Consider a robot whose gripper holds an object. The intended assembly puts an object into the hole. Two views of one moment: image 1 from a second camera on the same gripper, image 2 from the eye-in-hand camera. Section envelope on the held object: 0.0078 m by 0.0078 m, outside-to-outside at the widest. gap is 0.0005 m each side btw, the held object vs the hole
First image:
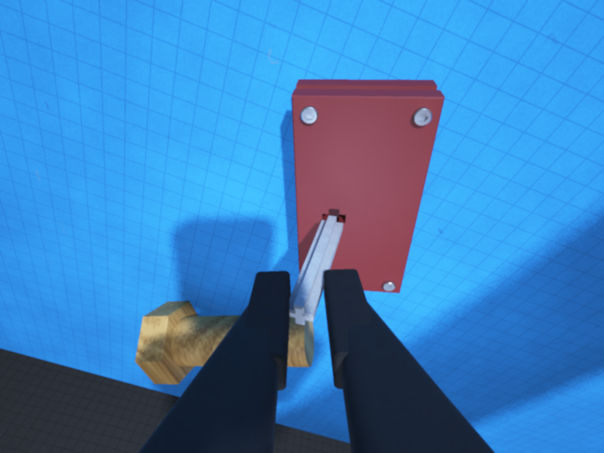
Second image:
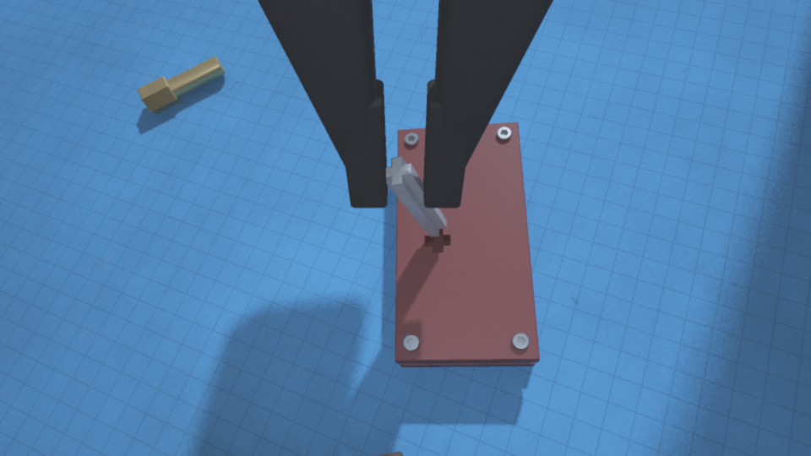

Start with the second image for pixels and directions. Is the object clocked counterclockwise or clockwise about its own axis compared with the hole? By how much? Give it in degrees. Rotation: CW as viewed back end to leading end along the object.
0 degrees
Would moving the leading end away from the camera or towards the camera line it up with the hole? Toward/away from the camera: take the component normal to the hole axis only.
towards
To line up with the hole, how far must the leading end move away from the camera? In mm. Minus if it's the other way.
-3
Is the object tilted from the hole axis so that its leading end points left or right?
right
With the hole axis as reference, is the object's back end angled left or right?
left
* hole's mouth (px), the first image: (333, 218)
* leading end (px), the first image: (332, 223)
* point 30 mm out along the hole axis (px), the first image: (329, 276)
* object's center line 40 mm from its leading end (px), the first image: (300, 311)
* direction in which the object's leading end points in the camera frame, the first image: [0.29, -0.60, 0.74]
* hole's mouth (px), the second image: (437, 240)
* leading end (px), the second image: (435, 225)
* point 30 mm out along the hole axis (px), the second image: (430, 204)
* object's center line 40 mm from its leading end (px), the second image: (397, 172)
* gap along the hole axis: 7 mm
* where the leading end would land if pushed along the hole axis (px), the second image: (436, 233)
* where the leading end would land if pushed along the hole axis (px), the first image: (333, 212)
